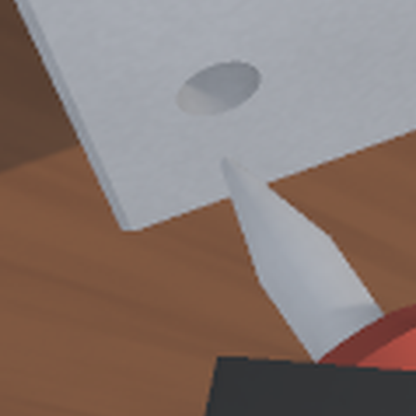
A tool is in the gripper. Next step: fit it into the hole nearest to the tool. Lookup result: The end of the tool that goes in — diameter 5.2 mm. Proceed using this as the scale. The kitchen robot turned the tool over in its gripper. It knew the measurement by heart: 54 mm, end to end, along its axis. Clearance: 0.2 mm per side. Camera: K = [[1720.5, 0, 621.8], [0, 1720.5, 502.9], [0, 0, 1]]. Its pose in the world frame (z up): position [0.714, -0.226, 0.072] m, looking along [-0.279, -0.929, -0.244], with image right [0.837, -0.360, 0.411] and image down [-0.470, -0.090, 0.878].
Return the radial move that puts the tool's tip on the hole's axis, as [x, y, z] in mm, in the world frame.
[1.0, -1.1, 0.0]
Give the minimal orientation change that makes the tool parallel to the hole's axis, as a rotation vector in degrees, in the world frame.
[-14, -6, 0]
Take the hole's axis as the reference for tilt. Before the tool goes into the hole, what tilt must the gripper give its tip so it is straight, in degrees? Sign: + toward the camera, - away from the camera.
-10°
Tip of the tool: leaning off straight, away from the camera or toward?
Toward
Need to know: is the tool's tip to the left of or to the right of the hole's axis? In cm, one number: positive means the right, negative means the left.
-0.14
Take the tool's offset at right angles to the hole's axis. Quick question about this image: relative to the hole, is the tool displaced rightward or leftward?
It's displaced leftward.
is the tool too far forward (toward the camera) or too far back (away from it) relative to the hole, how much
too far forward, 0.6 mm
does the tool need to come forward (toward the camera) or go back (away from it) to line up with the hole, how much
back, 0.6 mm
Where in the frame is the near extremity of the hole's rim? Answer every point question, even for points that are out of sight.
(209, 66)
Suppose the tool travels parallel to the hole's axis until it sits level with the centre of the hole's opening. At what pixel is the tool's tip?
(196, 92)
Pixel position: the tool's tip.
(224, 159)
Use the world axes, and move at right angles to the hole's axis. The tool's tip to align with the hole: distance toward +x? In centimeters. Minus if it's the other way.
0.10
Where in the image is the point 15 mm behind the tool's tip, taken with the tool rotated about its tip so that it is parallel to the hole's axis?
(312, 364)
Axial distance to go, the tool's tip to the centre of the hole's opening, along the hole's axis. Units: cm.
0.51 cm
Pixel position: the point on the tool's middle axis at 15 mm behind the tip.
(360, 354)
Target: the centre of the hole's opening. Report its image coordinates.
(219, 89)
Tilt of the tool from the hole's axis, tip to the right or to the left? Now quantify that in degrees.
Left, 11°
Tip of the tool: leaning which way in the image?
Left
